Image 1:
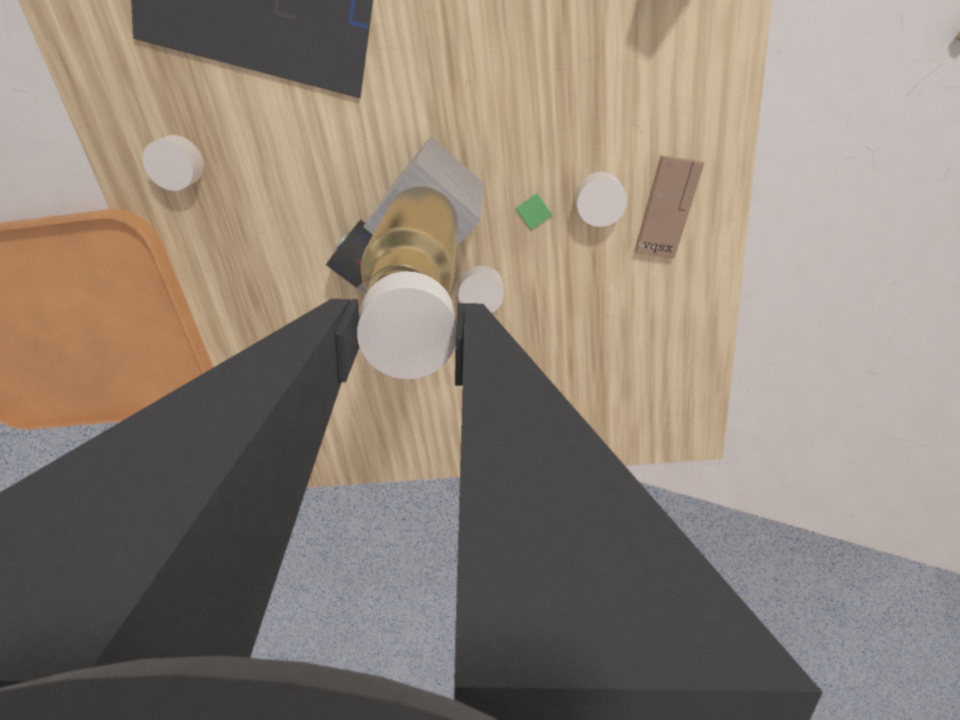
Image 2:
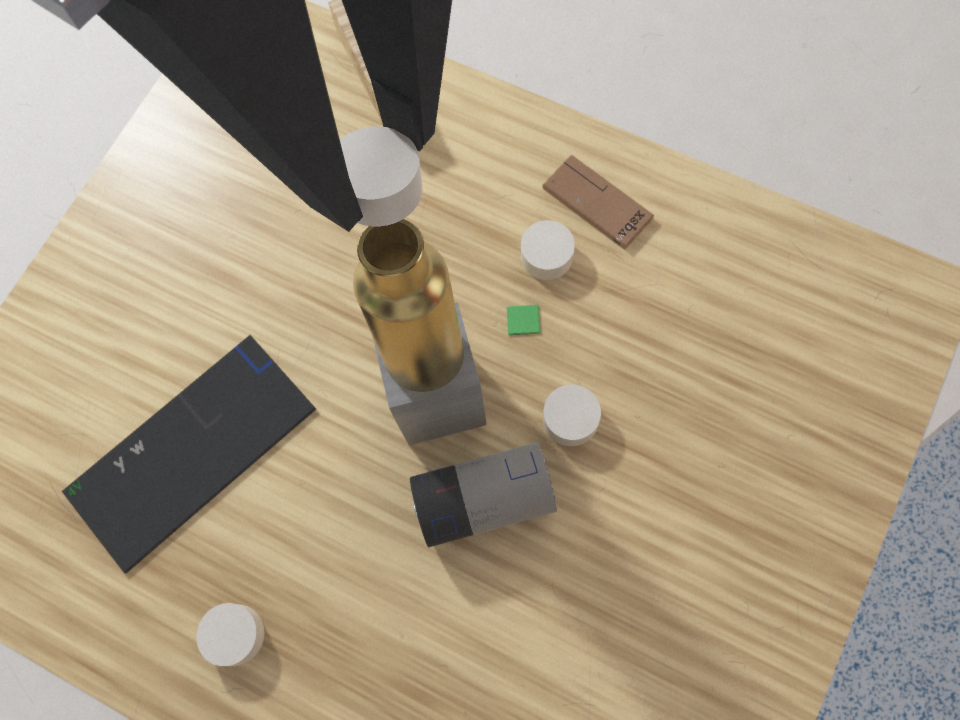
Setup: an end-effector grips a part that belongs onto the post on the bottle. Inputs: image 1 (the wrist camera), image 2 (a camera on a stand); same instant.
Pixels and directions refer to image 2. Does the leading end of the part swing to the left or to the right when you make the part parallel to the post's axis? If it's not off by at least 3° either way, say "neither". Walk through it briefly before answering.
Leading end at [378, 190]
10 mm back along its center line: [374, 170]
If it were straight, that would be at [373, 172]
The difference has a component of 2.2 px to the right
At about 3.37 px/mm, that's 2.2 / 3.37 = 0.7 mm
Its rear end leans asin(0.7 / 10) = 4° that way, so its leading end points to the left
Answer: Right
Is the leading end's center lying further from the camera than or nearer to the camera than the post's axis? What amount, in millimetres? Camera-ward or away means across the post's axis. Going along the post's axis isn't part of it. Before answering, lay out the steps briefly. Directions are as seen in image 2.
Image 2: leading end at [378, 190], post at [390, 245]
Image 1: leading end at [407, 315], post at [400, 296]
Let g be the gap along the axis, d the offset away from image 2's camera, and s the offset to the right in image 2
s ≈ 1.7 mm
In image 2 it looks 17.0 mm out along the axis: 0.5 g + 0.87 d = 17.0
In image 1 it looks 4.6 mm out along the axis: 0.38 g - 0.87 d + 0.32 s = 4.6
Solving: g = 23.9 mm, d = 5.8 mm
Answer: Further, 5.8 mm
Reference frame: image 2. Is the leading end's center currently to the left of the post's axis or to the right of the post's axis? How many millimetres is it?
Right, 1.7 mm
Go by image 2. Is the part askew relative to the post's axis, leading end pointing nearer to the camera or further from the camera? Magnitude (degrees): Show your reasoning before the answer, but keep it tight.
If it were straight, the part would be seen about 33° from end-on
It's seen about 38° from end-on
Its rear end leans 38 - 33 = 5° further from the camera, so its leading end points nearer to the camera
Answer: Nearer, 5°
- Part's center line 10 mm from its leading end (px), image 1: [407, 329]
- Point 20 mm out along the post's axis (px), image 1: [393, 321]
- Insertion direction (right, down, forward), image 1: [-0.01, -0.46, 0.89]
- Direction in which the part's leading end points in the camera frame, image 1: [-0.11, -0.44, 0.89]
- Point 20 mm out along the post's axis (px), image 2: [380, 214]
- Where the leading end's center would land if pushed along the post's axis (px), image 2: [390, 229]
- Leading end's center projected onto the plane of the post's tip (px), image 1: [414, 286]
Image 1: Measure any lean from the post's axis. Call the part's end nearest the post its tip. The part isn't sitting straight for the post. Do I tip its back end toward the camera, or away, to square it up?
Away
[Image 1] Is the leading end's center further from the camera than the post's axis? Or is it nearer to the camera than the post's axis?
Nearer
